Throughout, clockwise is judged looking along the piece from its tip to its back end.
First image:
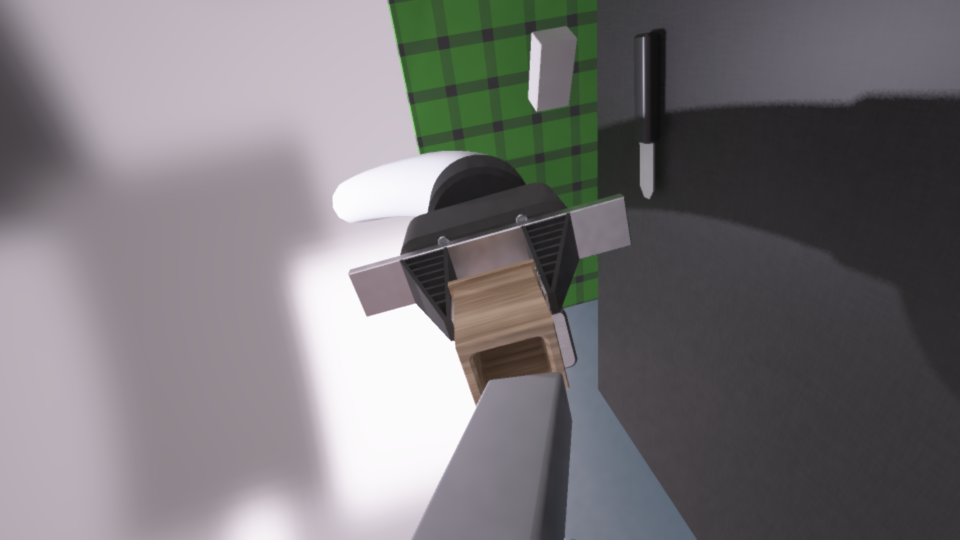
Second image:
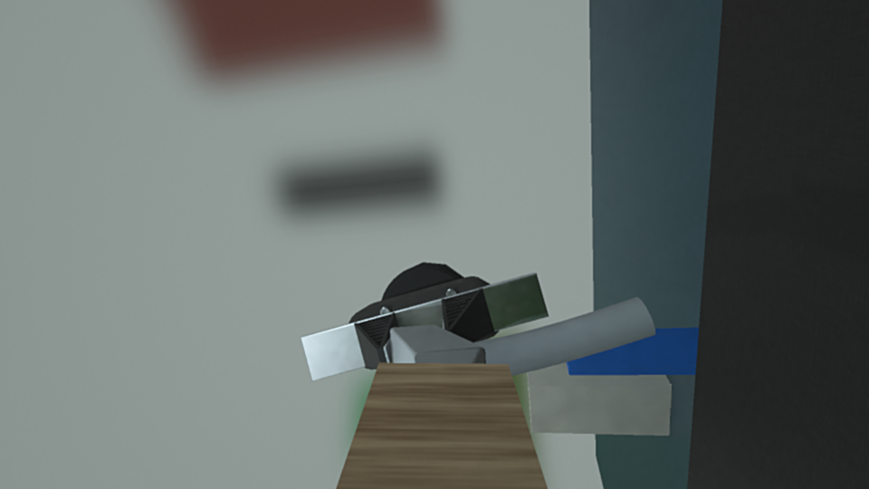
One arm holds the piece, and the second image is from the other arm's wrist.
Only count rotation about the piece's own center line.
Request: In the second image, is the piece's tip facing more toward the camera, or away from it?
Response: Toward

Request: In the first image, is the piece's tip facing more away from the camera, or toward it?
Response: Away

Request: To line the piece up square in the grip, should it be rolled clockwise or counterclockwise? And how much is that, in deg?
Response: Counterclockwise, 13 degrees

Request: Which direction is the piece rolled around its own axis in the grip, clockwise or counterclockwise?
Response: Clockwise
